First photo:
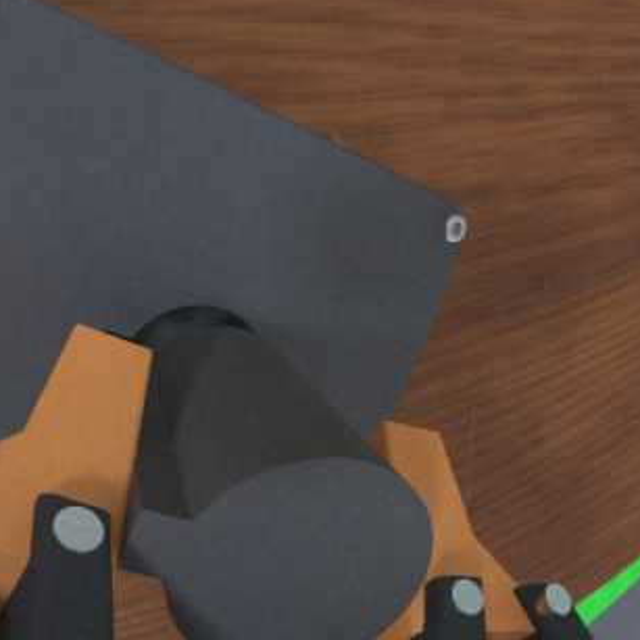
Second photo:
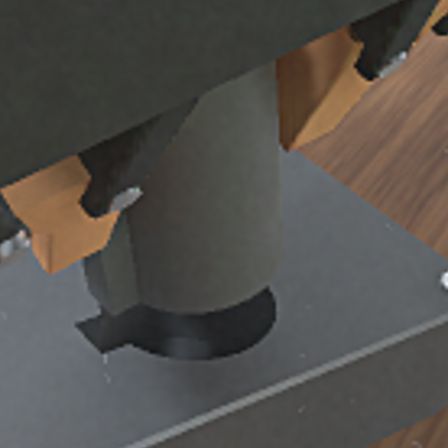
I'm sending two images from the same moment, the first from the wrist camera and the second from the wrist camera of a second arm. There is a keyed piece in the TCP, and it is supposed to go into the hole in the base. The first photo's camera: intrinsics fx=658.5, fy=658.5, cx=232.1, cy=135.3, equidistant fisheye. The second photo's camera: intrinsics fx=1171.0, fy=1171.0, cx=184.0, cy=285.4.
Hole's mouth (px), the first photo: (193, 381)
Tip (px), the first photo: (217, 404)
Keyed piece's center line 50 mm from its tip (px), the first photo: (302, 570)
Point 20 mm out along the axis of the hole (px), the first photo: (233, 427)
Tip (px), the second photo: (197, 252)
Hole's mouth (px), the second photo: (188, 303)
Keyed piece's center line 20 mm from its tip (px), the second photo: (186, 153)
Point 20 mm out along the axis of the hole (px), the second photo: (196, 201)
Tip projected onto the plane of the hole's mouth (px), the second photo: (193, 301)
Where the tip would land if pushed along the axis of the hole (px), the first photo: (198, 382)
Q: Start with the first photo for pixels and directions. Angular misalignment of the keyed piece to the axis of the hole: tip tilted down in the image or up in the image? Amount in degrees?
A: Down, 4 degrees
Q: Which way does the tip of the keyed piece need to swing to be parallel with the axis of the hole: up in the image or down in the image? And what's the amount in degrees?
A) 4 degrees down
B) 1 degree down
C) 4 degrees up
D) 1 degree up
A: C
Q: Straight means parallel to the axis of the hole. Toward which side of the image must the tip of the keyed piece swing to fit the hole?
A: Left
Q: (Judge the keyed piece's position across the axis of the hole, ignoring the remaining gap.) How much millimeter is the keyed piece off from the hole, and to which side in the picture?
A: 1.0 mm to the right
